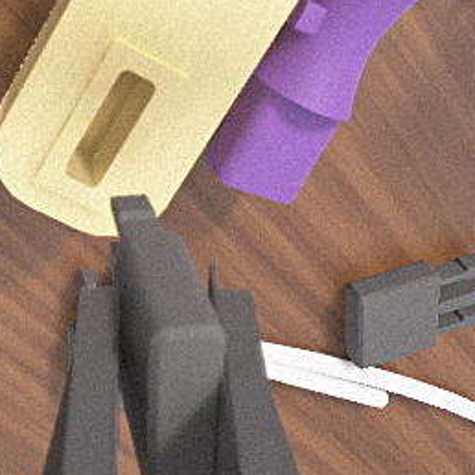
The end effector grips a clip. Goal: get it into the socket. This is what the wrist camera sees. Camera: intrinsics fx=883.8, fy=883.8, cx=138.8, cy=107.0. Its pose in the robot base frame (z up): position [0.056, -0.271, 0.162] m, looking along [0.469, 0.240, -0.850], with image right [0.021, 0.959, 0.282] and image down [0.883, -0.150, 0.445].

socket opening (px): x=109, y=130
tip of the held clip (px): x=127, y=250
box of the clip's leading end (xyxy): [109, 193, 147, 306]
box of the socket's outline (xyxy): [63, 70, 155, 187]
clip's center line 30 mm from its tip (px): x=168, y=371
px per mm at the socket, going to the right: 5.5
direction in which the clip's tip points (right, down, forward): [-0.18, -0.36, 0.92]
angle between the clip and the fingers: 15°
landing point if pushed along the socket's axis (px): x=119, y=179
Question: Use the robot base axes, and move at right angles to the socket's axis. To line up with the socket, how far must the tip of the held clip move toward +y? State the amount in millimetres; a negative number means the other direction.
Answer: -1.2
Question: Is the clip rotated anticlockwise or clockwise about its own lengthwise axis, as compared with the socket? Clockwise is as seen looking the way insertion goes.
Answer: anticlockwise
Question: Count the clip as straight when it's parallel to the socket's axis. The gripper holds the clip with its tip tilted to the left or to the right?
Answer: The tip is tilted to the left.
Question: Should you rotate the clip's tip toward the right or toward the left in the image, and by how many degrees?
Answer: Toward the right, 6°
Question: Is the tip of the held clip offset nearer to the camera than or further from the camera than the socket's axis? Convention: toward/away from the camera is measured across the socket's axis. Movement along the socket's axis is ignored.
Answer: further
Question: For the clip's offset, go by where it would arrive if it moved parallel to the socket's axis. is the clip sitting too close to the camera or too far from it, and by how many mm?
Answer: too far from the camera, 9.9 mm
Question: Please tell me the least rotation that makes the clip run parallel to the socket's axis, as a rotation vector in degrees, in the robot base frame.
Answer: [7, -2, 1]
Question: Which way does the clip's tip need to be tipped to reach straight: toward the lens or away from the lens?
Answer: Away from the lens, by 2°.
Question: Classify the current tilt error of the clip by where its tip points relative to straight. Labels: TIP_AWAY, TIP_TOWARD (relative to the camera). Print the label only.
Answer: TIP_TOWARD
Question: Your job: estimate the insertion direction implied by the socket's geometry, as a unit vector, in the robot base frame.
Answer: [0.13, 0.21, -0.97]
